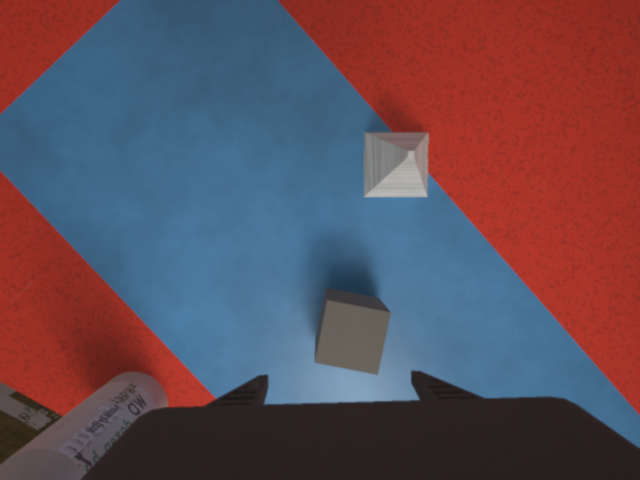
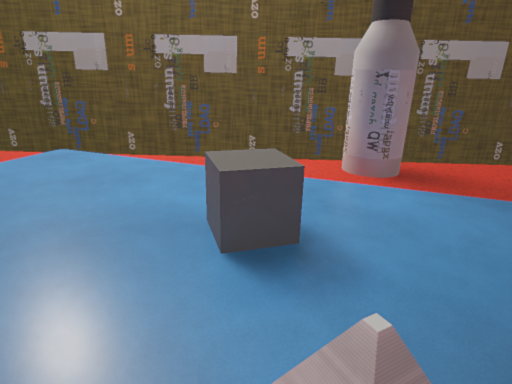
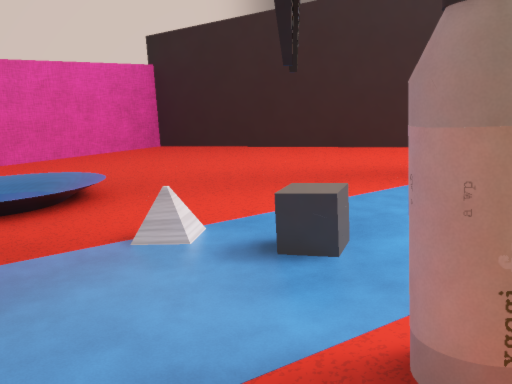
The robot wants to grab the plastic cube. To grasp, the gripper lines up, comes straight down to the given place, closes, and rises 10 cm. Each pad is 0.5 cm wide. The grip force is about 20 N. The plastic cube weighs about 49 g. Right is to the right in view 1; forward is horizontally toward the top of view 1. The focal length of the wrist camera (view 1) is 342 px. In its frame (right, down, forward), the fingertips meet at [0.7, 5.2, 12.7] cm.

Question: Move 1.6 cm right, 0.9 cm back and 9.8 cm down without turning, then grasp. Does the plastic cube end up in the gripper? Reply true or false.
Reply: true

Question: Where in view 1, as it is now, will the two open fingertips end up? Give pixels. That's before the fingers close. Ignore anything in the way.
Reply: [314, 324] and [394, 322]

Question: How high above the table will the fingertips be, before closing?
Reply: 1.1 cm

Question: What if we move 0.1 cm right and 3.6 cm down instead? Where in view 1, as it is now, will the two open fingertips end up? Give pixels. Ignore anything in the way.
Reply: [281, 345] and [392, 342]

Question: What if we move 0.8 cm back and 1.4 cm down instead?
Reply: [273, 383] and [401, 379]

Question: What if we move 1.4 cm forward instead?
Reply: [268, 344] and [411, 340]

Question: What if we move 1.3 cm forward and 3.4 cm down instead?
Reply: [278, 320] and [391, 317]
